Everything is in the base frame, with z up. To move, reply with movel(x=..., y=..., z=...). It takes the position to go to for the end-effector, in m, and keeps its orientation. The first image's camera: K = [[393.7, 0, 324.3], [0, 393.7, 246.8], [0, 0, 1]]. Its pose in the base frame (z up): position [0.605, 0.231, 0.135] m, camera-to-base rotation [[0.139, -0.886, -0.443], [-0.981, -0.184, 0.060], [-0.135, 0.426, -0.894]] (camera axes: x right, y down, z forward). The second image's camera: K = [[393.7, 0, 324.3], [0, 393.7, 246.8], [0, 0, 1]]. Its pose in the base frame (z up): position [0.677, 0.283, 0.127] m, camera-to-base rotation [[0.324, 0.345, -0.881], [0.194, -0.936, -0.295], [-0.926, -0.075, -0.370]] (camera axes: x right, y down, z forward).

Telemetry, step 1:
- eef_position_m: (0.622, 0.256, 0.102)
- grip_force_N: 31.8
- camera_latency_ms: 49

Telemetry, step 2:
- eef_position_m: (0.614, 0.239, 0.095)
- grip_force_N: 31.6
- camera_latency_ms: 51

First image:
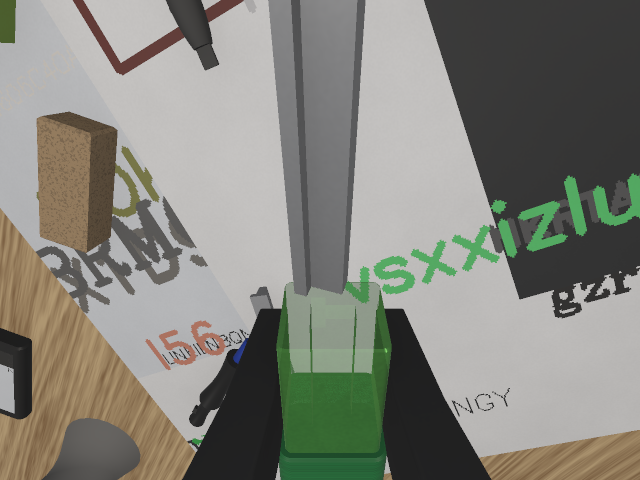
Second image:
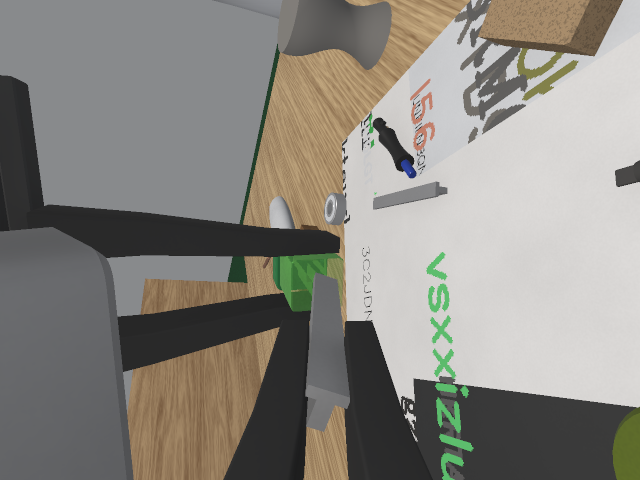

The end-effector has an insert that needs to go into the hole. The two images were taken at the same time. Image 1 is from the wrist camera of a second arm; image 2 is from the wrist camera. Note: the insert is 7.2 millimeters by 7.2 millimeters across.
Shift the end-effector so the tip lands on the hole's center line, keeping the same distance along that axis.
movel(x=0.614, y=0.237, z=0.095)

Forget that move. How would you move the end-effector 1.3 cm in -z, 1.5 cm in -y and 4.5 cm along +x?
movel(x=0.659, y=0.224, z=0.082)

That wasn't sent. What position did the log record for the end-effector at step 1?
(0.622, 0.256, 0.102)
